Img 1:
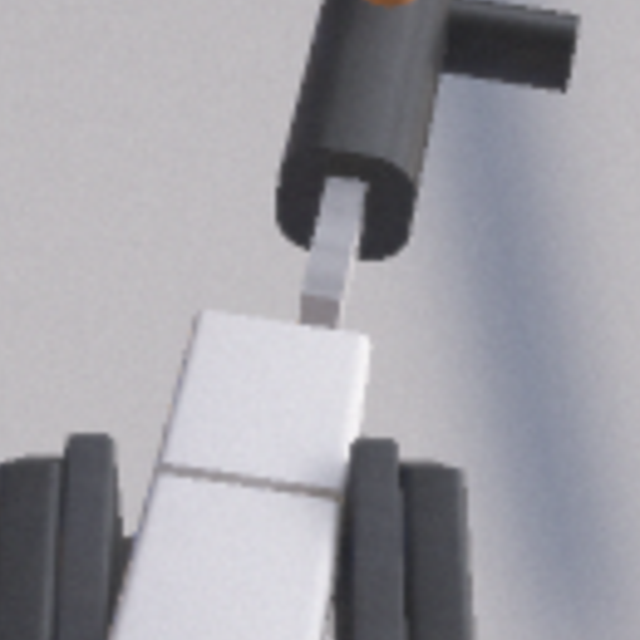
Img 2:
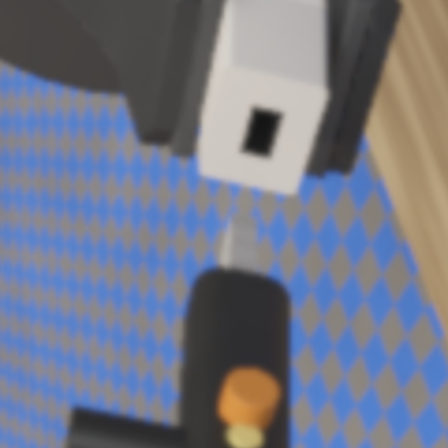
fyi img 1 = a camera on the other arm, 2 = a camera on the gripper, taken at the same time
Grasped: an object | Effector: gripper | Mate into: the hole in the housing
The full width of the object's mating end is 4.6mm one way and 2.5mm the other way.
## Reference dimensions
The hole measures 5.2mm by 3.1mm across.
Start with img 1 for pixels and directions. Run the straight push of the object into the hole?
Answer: No. Tilt the object's tail end 4.1° farther from the camera, pivoting on its tip. Move the object 1.5 mm left and 3.0 mm closer to the camera. Then guide it straight in.
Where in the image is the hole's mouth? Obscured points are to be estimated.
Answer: (276, 400)
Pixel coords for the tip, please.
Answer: (318, 322)
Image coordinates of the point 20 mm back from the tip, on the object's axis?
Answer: (364, 115)
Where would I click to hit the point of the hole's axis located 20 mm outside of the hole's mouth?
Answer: (323, 185)
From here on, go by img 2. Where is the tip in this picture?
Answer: (239, 235)
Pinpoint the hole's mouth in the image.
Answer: (261, 132)
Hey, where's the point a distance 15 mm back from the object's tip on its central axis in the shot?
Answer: (235, 345)
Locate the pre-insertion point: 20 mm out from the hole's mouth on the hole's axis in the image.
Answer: (259, 286)
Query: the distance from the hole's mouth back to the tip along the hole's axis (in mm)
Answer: 10.5
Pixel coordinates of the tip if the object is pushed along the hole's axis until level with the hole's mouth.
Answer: (241, 157)
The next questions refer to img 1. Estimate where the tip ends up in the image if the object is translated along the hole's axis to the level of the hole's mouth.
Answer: (294, 441)
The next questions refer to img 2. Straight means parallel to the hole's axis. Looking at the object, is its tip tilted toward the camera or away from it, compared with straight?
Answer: away
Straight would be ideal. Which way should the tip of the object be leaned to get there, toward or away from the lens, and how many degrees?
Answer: Toward the lens, 4.2°
